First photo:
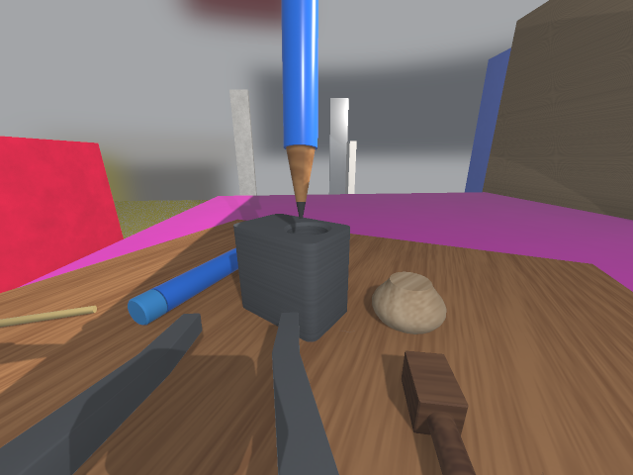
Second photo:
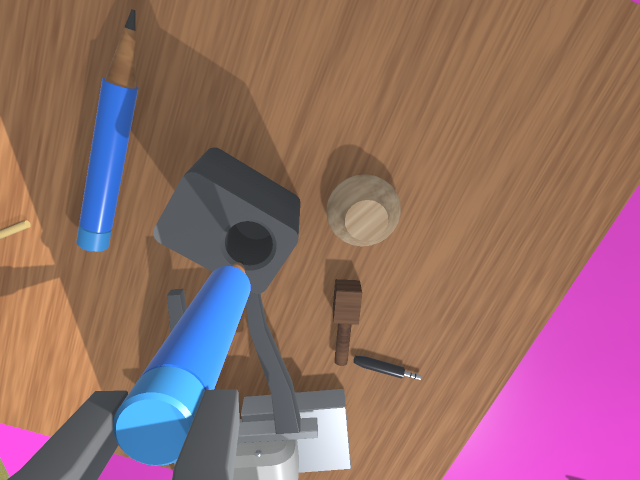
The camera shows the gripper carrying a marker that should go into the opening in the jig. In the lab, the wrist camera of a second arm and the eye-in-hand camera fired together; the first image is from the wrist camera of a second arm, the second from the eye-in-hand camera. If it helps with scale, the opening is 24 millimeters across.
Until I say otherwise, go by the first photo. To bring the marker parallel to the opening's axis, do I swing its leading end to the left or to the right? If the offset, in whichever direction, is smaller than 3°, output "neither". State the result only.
neither
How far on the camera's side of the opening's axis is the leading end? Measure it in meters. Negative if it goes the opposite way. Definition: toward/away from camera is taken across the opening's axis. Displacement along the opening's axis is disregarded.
0.0058
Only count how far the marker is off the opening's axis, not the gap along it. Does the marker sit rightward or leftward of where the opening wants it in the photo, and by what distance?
Leftward, 3.6 mm
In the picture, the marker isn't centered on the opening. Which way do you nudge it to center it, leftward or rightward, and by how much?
Rightward, 3.6 mm
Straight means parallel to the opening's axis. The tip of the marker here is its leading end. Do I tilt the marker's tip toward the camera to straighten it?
No.
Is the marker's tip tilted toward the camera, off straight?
Yes.
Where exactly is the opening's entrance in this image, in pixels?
(307, 228)
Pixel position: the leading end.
(301, 218)
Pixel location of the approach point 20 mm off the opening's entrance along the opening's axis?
(307, 193)
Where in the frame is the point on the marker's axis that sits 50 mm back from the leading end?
(300, 122)
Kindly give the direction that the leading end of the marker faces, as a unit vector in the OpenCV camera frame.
[0.00, 0.99, 0.15]
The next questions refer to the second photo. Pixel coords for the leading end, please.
(241, 262)
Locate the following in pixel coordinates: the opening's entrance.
(248, 245)
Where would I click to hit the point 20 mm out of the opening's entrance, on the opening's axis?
(243, 262)
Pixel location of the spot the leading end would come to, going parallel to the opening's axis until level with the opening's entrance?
(243, 256)
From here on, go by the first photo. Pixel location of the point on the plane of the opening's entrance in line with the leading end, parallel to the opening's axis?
(301, 230)
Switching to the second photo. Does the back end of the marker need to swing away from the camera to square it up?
Yes
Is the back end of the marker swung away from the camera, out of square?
No
